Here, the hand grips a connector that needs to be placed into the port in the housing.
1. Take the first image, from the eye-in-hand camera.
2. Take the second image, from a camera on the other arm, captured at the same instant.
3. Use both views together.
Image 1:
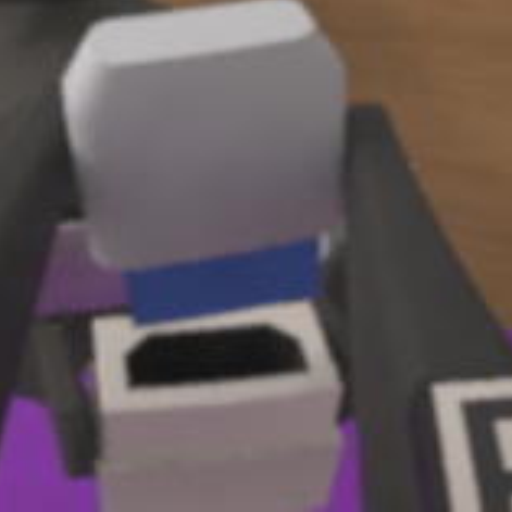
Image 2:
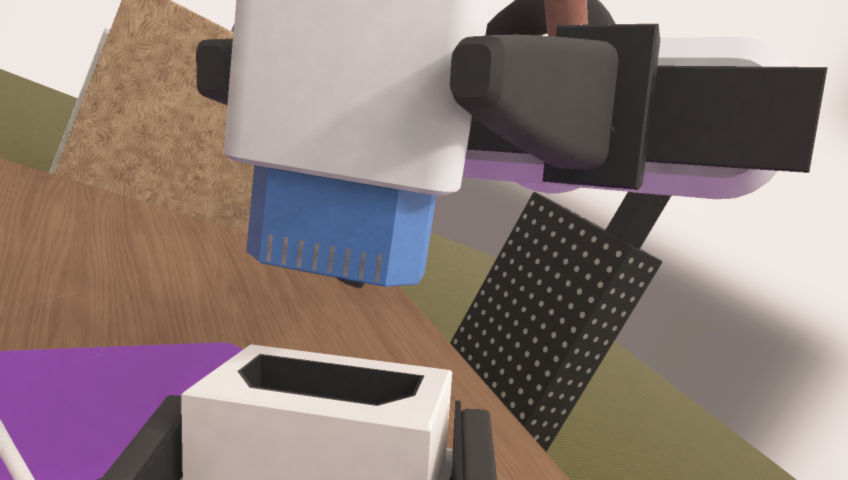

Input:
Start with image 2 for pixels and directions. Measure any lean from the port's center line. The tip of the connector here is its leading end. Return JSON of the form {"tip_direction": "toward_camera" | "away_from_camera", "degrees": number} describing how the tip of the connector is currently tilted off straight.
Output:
{"tip_direction": "away_from_camera", "degrees": 2}

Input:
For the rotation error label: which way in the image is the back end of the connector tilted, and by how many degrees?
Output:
Right, 5°

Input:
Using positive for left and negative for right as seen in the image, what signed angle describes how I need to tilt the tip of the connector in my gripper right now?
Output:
-5°

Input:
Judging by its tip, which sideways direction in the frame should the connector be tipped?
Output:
Right

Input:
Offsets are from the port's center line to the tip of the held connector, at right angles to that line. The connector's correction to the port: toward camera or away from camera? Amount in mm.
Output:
Toward camera, 0.8 mm.

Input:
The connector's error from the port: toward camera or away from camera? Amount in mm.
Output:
Away from camera, 0.8 mm.

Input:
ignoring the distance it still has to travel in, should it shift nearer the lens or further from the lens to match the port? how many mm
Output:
nearer the lens, 0.8 mm
